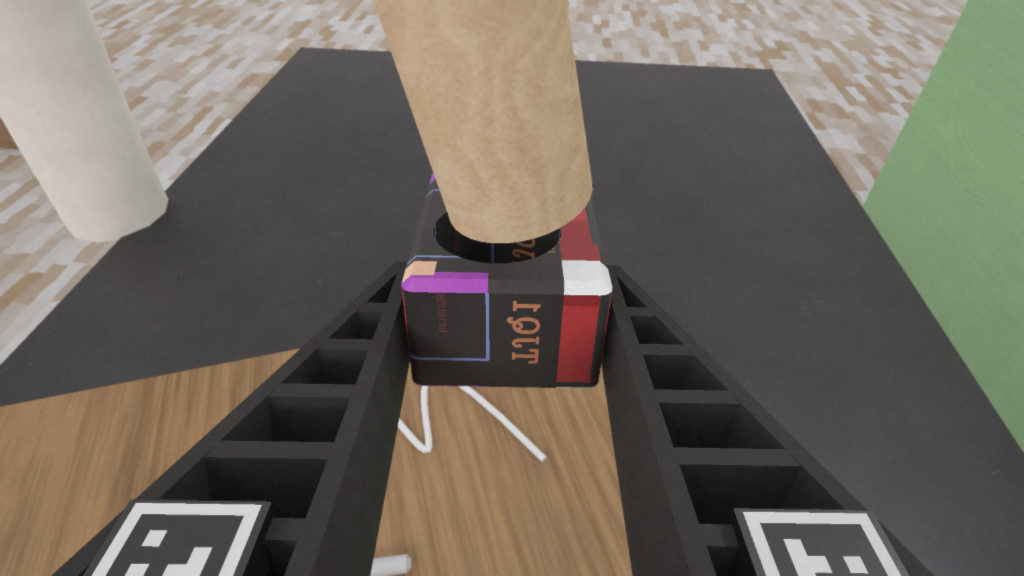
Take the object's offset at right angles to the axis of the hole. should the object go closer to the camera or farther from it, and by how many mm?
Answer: farther from the camera, 11.3 mm

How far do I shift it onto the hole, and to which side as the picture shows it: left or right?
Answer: 4.1 mm to the left

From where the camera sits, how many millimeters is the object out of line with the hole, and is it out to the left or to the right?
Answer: 4.1 mm, to the right

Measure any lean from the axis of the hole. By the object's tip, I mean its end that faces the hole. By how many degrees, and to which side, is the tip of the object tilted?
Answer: 13° to the right

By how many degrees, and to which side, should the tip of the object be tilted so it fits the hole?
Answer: 13° to the left

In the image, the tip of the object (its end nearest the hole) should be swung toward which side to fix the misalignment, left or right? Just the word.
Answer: left

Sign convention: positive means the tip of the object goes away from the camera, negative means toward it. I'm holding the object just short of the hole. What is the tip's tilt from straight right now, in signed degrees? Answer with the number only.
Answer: 7
